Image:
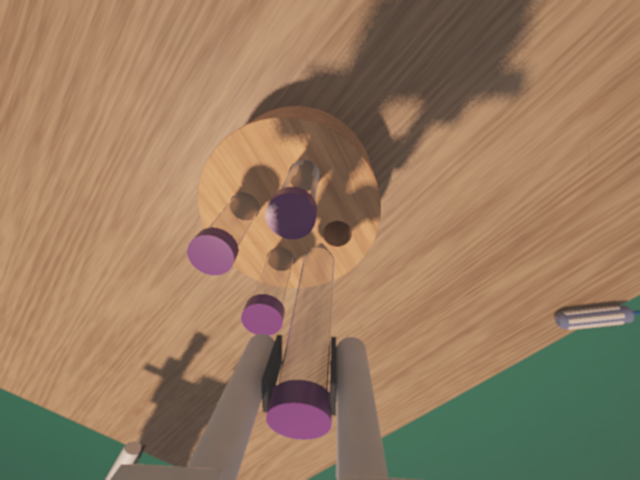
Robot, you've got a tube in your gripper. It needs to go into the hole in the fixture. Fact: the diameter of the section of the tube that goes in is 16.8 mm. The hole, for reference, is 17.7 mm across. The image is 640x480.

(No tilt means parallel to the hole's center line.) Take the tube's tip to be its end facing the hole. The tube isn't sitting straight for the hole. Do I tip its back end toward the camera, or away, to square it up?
Toward

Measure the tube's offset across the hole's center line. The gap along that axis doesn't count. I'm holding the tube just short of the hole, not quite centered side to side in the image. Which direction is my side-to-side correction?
Rightward.

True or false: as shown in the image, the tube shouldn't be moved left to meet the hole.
True

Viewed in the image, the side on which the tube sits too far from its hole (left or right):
Left

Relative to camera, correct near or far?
Near

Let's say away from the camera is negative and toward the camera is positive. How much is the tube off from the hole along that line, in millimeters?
-2.4 mm
